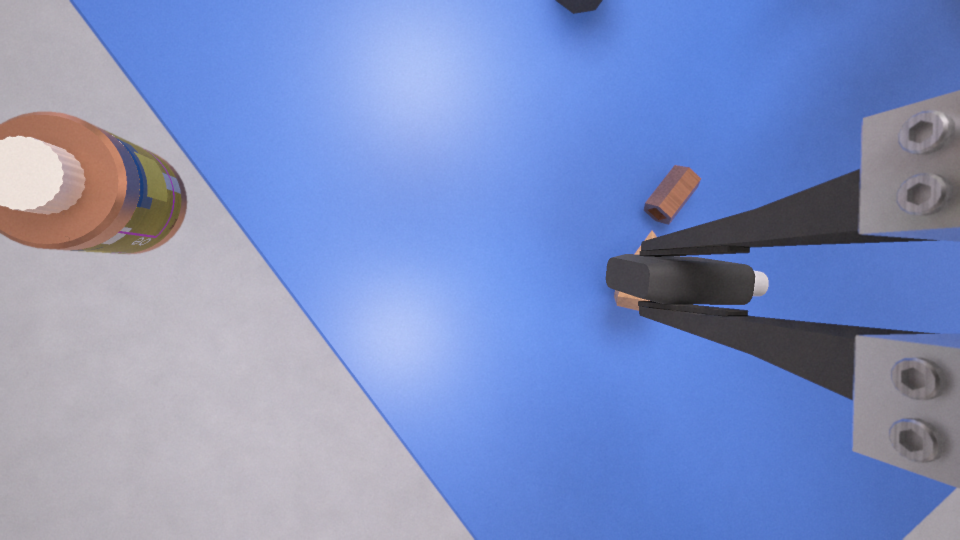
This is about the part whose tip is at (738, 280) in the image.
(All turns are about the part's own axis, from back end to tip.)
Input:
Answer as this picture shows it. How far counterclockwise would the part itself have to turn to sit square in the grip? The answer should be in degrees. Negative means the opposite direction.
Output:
7.5

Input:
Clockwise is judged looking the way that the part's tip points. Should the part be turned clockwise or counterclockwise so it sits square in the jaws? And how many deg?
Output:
counterclockwise, 7.5 deg
